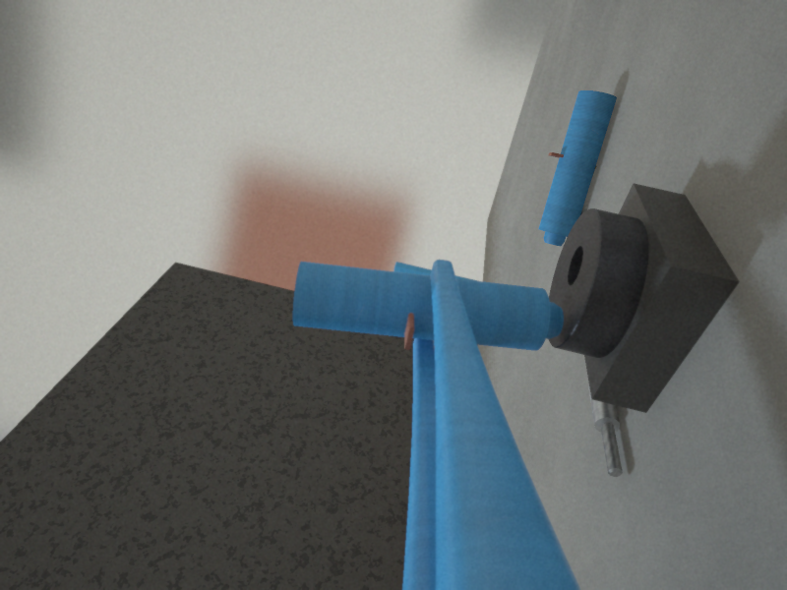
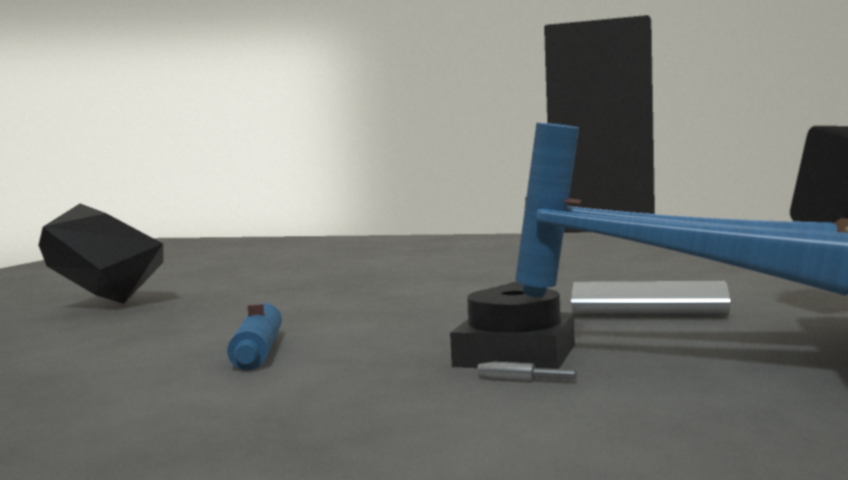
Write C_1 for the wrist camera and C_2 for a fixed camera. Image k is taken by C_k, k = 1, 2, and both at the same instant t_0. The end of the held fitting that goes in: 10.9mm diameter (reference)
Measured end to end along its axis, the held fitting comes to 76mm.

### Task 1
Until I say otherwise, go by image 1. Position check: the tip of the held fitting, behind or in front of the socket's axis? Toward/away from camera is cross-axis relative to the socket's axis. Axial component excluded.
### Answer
in front

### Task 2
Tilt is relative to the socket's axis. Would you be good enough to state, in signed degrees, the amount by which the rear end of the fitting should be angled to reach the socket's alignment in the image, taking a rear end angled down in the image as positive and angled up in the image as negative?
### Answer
-6.7°

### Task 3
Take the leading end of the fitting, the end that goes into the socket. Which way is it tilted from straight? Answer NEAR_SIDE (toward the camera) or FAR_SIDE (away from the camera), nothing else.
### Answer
FAR_SIDE

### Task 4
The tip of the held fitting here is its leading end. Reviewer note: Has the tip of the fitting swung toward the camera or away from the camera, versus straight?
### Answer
The tip has swung 7.8° away from the camera.

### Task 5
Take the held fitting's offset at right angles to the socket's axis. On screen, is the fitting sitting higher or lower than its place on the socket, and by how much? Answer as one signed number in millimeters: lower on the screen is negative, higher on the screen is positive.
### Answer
-17.2 mm

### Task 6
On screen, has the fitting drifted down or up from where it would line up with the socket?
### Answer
Down
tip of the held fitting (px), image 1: (557, 321)
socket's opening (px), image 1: (575, 265)
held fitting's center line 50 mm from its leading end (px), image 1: (389, 303)
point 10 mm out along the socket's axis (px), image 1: (542, 258)
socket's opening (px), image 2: (513, 293)
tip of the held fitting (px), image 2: (533, 294)
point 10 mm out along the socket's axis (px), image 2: (512, 271)
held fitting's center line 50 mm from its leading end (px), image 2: (549, 185)
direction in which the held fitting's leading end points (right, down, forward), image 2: [-0.11, 0.97, 0.20]
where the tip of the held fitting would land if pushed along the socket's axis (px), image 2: (533, 298)
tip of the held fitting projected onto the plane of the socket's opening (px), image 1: (563, 322)
